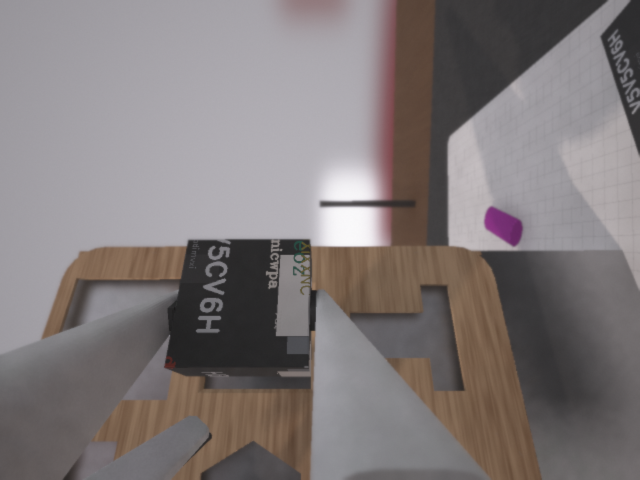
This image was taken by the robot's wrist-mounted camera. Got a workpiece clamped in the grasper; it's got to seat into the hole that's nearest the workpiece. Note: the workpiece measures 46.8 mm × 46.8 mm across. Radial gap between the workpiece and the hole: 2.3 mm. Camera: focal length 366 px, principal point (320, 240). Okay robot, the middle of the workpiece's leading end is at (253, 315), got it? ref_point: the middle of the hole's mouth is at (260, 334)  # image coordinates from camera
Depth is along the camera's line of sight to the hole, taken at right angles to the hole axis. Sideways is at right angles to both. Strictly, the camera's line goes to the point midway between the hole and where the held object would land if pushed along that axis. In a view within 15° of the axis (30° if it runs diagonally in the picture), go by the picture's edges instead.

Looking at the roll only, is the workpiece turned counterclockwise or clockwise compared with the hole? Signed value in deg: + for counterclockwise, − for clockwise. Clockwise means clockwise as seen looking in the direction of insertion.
0
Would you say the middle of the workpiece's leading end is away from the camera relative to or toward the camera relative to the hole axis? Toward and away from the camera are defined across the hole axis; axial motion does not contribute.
Toward
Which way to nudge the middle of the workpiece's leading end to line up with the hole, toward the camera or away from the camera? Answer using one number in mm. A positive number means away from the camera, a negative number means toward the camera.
3.2
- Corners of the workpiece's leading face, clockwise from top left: (205, 264), (310, 263), (309, 375), (188, 375)
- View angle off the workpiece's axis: 19°
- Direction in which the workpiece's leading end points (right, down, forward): [0.01, 0.46, 0.89]
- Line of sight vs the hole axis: 16°
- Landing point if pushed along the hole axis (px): (266, 337)
